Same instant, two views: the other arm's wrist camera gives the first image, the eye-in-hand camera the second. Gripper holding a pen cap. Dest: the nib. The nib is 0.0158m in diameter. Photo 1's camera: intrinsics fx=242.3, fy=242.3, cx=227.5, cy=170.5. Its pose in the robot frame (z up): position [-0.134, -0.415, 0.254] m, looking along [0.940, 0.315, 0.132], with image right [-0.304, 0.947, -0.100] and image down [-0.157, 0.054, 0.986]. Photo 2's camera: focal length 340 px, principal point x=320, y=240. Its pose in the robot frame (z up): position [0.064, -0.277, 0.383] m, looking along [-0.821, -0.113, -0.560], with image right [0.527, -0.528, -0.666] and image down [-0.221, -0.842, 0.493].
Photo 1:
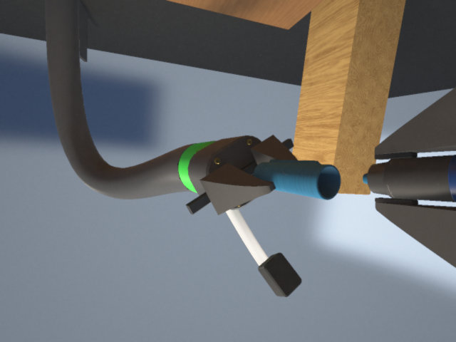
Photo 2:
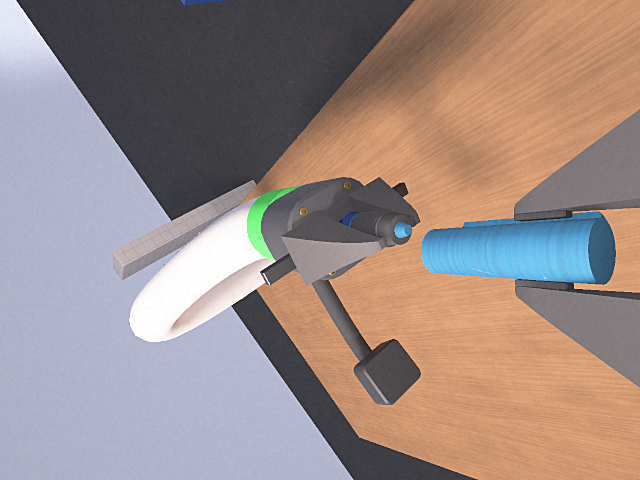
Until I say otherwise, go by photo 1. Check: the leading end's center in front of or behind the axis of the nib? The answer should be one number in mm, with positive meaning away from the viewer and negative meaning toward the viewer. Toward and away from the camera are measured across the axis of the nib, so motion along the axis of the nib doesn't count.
-9
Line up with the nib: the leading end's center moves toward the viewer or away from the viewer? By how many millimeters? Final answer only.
away, 9 mm
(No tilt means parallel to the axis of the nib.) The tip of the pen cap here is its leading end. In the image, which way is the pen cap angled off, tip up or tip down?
Tip down
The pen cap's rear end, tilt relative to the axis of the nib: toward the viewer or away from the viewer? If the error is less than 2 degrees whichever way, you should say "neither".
away
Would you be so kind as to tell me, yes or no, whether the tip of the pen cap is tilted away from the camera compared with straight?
No
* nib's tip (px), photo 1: x=365, y=178
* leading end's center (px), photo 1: x=329, y=182
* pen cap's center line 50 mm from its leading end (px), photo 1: x=270, y=175
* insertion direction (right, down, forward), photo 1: [0.51, -0.03, -0.86]
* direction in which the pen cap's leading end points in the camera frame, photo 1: [0.46, 0.05, -0.89]
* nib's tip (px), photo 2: x=408, y=230
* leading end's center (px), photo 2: x=435, y=251
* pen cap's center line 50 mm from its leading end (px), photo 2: x=570, y=251
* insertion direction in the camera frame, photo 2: [-0.49, -0.06, 0.87]
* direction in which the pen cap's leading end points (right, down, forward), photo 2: [-0.53, 0.03, 0.85]
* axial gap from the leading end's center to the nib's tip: 14 mm
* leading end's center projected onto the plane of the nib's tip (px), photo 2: x=411, y=248
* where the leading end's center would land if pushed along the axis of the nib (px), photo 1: x=354, y=182
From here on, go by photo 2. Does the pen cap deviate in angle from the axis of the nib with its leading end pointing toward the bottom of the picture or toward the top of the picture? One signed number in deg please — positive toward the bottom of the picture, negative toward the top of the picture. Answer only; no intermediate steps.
5
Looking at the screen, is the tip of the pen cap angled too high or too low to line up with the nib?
Too low
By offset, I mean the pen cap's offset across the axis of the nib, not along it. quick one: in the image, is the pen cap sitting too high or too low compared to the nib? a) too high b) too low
b
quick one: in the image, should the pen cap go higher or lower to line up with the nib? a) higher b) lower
a
